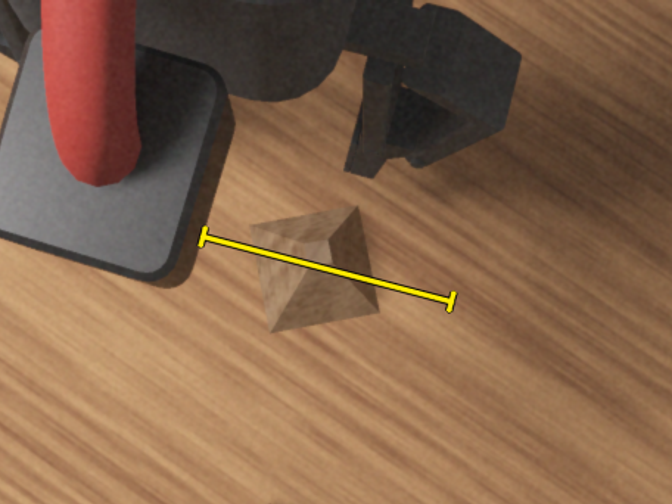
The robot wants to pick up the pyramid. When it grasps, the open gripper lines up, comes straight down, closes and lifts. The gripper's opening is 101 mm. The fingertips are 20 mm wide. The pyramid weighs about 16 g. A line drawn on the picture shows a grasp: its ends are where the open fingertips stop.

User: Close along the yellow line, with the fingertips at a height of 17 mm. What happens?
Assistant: It slips out of the fingers as they lift.
